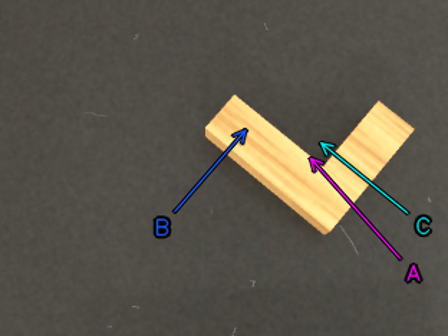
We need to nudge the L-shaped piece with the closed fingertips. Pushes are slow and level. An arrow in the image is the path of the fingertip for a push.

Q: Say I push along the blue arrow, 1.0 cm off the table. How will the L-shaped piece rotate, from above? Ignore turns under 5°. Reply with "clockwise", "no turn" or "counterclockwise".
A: clockwise
